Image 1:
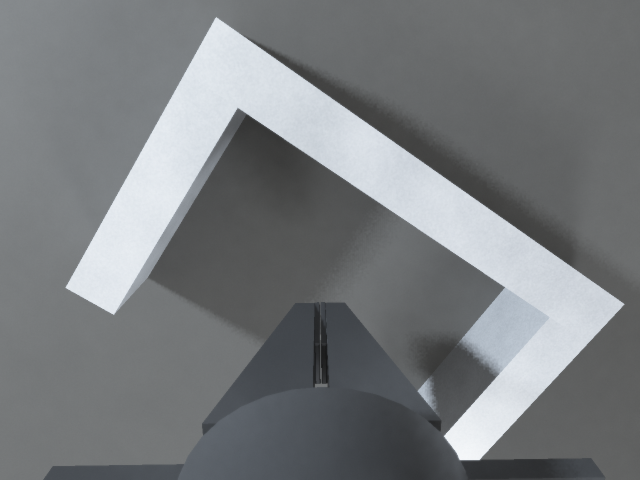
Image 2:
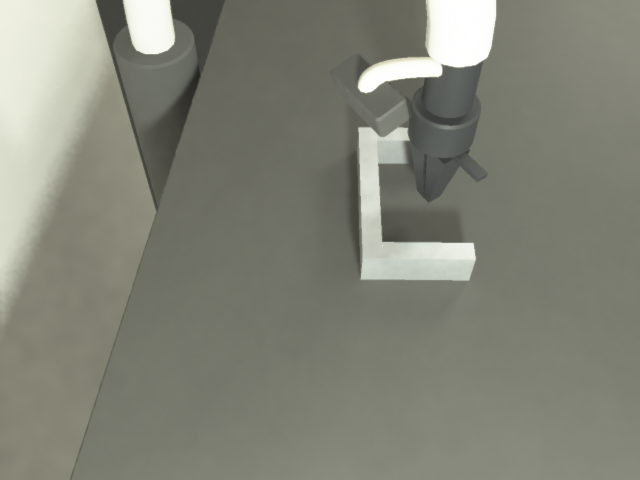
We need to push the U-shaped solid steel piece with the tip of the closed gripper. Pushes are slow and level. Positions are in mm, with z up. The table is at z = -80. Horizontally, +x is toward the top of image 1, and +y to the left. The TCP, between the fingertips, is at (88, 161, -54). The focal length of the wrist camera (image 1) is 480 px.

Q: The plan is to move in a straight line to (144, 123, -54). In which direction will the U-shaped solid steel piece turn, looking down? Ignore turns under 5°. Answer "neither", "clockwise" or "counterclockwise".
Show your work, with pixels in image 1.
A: The push goes from (320, 319) to (441, 157).
In image 1, it goes mostly up.
The center of mass is at (369, 243). Projected to the push's height, it's at (372, 252).
The push's line passes through the center of mass.
Pushing up, through the center of mass, slides it with almost no turn.
Answer: neither

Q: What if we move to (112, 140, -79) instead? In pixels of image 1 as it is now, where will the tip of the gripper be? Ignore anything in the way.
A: (373, 232)

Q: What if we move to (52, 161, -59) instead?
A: (320, 398)
